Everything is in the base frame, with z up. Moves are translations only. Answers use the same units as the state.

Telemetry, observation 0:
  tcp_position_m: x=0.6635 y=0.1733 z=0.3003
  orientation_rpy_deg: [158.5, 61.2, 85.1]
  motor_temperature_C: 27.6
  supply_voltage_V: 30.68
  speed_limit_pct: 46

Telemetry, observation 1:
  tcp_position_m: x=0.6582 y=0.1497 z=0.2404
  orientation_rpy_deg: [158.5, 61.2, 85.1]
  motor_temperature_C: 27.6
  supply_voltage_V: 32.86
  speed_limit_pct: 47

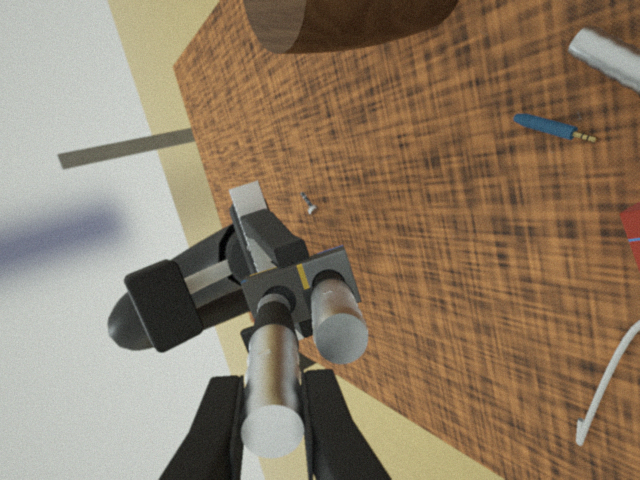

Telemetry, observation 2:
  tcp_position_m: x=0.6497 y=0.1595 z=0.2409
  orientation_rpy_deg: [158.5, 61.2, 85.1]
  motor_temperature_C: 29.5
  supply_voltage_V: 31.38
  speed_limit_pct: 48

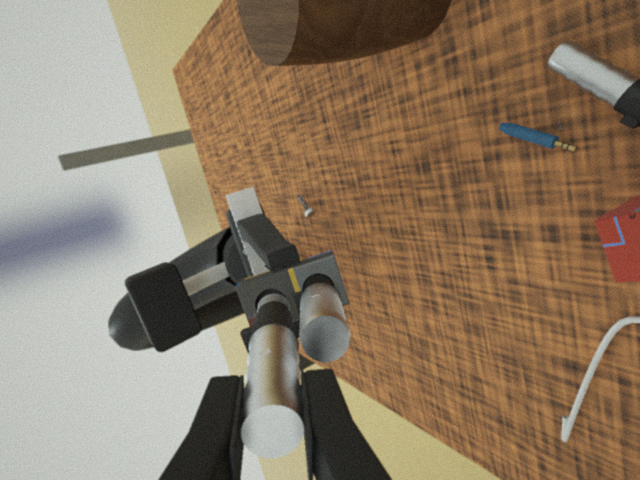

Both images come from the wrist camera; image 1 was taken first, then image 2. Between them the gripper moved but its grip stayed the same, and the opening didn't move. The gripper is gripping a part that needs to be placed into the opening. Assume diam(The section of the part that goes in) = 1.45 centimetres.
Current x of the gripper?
0.6497

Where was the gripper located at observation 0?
x=0.6635 y=0.1733 z=0.3003
